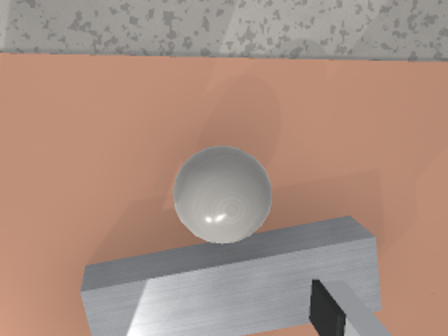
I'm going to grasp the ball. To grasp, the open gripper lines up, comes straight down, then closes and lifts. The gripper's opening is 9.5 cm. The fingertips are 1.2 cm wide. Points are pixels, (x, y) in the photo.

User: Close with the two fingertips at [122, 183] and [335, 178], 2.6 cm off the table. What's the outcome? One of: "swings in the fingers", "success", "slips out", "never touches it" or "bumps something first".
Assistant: success
